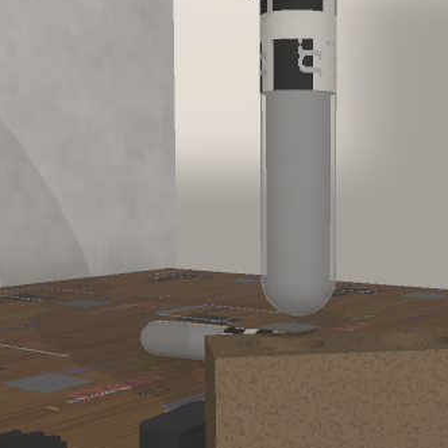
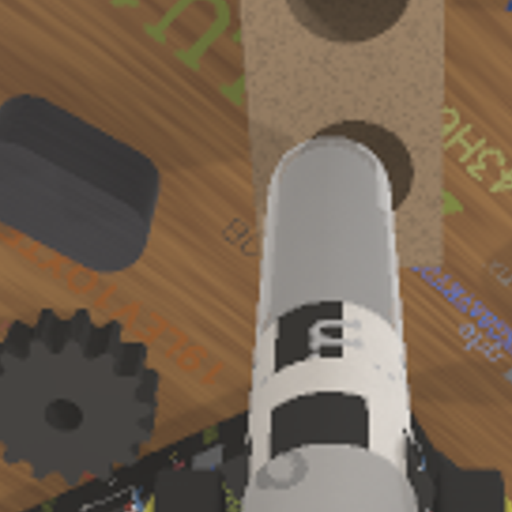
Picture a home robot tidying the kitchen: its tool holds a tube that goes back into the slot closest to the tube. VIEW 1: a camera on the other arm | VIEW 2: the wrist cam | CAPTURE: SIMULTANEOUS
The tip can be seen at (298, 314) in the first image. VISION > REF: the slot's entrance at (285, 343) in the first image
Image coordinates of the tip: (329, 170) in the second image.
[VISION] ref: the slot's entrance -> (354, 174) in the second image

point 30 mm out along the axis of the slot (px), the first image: (285, 227)
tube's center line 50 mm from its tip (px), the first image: (298, 121)
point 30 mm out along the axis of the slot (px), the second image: (357, 260)
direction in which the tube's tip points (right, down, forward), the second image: [0.00, -0.69, 0.73]
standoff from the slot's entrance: 7 mm
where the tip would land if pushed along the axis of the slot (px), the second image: (329, 153)
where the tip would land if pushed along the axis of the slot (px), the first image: (298, 340)
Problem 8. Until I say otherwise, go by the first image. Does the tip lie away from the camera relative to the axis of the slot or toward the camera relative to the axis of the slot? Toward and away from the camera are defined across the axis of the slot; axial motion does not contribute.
away
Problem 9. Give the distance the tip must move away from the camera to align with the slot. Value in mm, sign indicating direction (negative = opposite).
-5
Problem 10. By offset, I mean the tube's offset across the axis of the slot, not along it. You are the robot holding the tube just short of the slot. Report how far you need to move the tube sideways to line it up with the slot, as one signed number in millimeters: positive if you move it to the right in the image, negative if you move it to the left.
-3 mm
